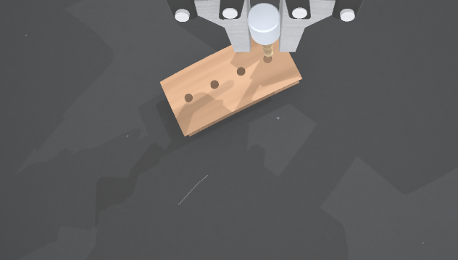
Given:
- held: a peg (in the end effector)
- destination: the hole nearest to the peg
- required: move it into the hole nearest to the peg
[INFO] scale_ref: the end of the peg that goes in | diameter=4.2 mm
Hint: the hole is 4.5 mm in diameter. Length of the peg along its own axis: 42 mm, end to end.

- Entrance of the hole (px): [267, 59]
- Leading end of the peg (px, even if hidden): [268, 52]
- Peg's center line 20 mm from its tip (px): [266, 38]
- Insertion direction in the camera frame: [-0.03, -0.07, 1.00]
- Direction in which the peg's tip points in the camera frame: [0.04, -0.07, 1.00]
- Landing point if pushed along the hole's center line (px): [267, 60]

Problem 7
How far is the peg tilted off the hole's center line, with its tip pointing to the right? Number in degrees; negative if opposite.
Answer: 4

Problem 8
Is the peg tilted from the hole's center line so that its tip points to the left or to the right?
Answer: Right

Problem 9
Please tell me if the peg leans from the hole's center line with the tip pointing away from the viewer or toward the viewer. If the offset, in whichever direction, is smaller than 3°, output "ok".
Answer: ok
